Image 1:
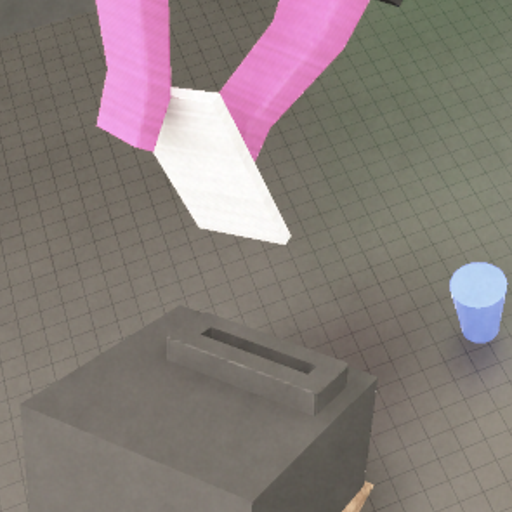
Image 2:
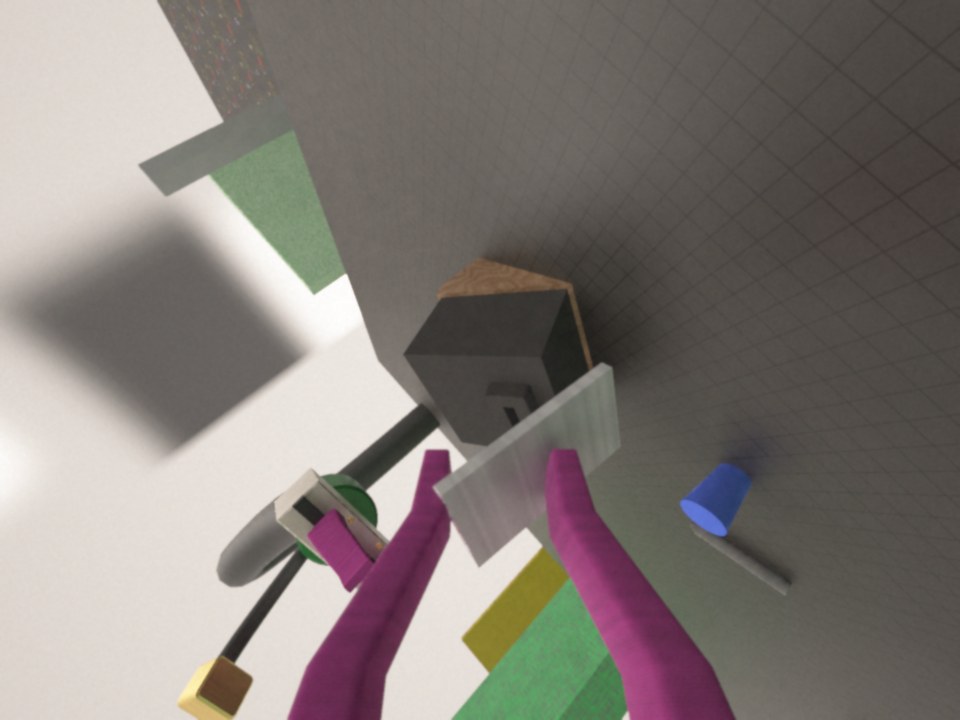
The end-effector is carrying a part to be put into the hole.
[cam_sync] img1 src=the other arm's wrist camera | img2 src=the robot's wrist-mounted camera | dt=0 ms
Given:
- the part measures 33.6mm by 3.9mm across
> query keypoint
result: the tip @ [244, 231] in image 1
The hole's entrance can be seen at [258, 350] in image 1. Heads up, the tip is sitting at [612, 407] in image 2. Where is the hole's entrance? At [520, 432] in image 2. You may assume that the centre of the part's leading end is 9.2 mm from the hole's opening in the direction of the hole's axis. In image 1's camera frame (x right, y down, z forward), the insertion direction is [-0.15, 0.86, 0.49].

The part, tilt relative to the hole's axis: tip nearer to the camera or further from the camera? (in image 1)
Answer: further
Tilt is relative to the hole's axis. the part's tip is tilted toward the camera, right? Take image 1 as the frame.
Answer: no
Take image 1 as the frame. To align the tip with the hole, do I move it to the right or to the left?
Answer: right
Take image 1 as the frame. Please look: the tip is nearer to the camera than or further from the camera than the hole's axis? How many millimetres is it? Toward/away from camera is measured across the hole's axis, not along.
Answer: 57 mm further
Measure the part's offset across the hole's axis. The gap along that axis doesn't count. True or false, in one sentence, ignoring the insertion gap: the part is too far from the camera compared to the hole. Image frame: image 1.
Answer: True, it is too far from the camera.
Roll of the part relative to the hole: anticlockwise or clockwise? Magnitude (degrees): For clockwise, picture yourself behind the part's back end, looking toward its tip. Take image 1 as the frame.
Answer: 0 deg
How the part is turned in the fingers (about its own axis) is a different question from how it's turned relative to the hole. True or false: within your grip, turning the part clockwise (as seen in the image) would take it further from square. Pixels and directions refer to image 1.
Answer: False
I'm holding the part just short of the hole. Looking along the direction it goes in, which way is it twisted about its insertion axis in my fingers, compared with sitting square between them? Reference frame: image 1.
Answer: Counterclockwise
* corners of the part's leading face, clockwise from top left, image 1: [205, 219], [291, 236], [285, 245], [199, 227]
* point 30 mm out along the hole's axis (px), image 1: [263, 253]
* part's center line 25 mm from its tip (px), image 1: [214, 177]
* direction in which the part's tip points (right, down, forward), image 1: [0.19, 0.58, 0.79]
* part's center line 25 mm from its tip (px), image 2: [553, 454]
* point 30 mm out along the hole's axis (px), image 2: [496, 495]
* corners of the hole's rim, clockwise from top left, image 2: [502, 406], [513, 407], [536, 455], [525, 453]
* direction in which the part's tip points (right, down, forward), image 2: [0.79, -0.50, 0.34]
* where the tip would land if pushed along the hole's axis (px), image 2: [616, 384]
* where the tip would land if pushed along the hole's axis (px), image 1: [243, 257]
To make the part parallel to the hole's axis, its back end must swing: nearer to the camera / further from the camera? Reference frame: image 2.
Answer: nearer
